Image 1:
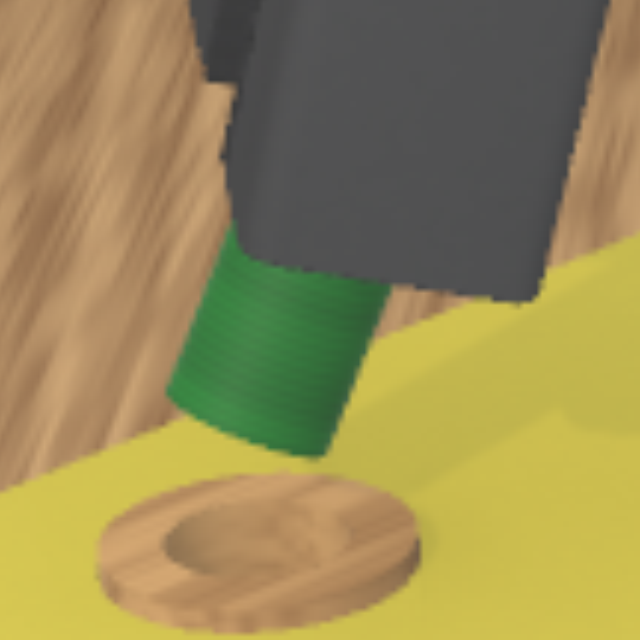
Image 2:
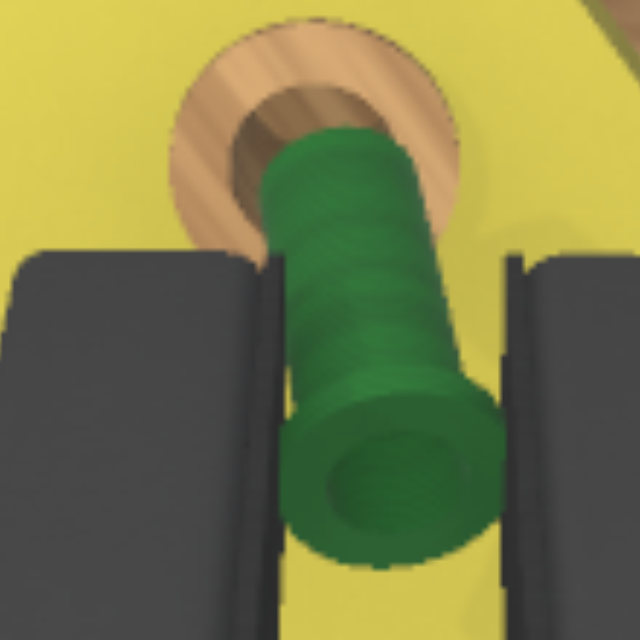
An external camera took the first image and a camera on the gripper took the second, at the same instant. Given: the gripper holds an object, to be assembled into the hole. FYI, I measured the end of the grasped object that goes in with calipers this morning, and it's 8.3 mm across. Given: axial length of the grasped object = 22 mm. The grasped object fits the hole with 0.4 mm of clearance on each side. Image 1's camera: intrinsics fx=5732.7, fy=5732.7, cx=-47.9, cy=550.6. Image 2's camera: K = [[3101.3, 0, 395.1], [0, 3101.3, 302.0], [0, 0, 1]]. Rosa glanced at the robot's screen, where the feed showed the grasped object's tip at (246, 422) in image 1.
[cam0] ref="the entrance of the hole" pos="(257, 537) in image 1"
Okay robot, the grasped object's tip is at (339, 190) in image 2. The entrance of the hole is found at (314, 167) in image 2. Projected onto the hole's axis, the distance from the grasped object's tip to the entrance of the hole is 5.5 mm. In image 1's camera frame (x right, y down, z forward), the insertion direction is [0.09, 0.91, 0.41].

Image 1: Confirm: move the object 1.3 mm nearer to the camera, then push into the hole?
No. Swing the object's back end 25° to the left and 9° nearer to the camera, pivoting on its tip. Then make that move, and push it straight in.
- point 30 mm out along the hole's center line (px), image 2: (306, 315)
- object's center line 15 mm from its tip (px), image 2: (377, 385)
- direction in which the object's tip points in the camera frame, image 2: [-0.14, -0.65, 0.75]
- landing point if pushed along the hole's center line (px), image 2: (339, 167)
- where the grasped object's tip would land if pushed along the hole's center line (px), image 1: (254, 526)

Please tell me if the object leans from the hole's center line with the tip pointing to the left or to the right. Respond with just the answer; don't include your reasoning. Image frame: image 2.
left

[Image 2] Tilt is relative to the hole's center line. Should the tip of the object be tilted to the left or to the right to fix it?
The tip should be tilted to the right.

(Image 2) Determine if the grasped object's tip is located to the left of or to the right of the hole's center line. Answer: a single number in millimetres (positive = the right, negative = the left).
+1.3
